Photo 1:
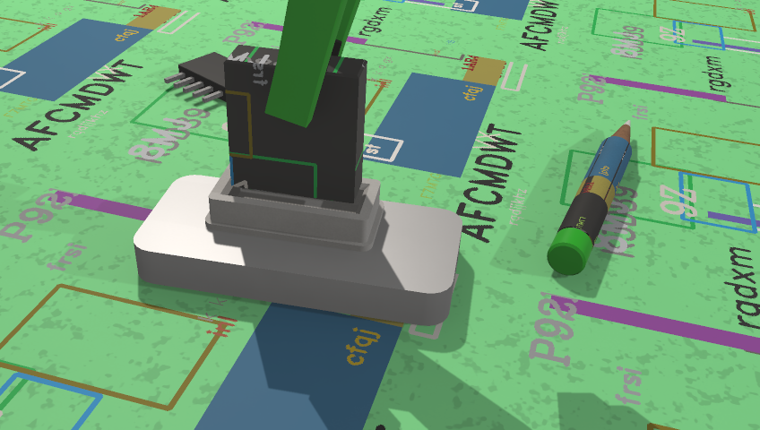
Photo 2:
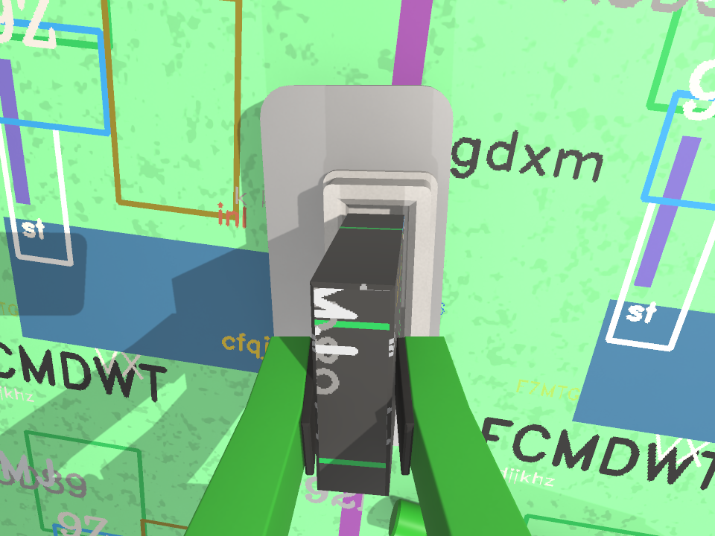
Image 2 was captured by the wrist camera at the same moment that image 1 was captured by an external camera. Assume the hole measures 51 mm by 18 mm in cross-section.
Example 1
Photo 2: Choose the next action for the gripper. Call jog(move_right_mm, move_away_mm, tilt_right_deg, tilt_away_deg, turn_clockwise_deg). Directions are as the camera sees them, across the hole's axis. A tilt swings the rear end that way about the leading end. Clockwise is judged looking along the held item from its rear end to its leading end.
jog(-0.1, -0.3, 0, 0, 0)
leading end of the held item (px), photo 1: x=297, y=185
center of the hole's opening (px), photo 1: x=296, y=189
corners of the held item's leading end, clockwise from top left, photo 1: x=244, y=169, x=359, y=184, x=352, y=203, x=233, y=187
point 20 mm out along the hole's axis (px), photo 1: x=296, y=144
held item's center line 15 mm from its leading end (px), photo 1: x=297, y=152
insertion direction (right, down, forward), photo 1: [-0.05, 0.82, 0.56]
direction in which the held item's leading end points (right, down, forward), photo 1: [-0.05, 0.82, 0.56]
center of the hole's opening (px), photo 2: x=375, y=291
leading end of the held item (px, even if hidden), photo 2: x=374, y=294
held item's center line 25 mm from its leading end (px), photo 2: x=366, y=333
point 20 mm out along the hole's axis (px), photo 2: x=368, y=320
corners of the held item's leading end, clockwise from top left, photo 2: x=351, y=215, x=401, y=217, x=396, y=365, x=351, y=362
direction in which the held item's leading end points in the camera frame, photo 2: [0.12, -0.36, 0.93]
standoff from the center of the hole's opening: 1.5 mm
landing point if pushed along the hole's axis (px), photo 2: x=375, y=292
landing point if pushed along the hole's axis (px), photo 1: x=297, y=189
